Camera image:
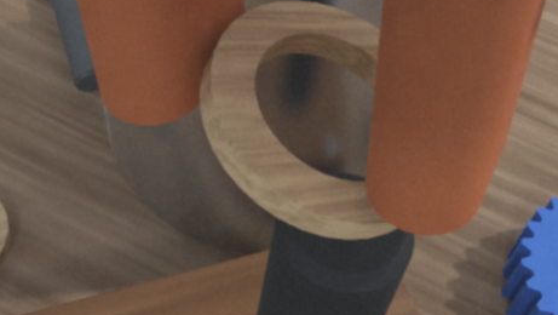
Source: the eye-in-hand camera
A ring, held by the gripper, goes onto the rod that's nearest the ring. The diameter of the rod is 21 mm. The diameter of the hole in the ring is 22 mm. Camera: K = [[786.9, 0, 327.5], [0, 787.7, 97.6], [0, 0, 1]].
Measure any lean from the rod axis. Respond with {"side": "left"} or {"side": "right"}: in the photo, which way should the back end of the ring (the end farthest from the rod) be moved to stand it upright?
{"side": "left"}

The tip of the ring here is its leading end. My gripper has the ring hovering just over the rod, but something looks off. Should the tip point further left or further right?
Further right.

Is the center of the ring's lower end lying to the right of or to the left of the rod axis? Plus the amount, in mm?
Left, 7.0 mm

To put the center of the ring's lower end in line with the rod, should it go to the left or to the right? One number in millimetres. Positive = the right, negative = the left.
7.0

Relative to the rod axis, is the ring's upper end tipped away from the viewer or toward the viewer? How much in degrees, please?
Toward, 1°
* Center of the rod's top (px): (348, 221)
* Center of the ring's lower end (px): (322, 122)
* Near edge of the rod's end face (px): (335, 270)
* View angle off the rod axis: 35°
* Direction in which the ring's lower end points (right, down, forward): [-0.43, 0.56, 0.71]
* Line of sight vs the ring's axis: 43°
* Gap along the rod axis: 20.1 mm
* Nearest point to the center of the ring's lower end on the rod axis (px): (376, 134)
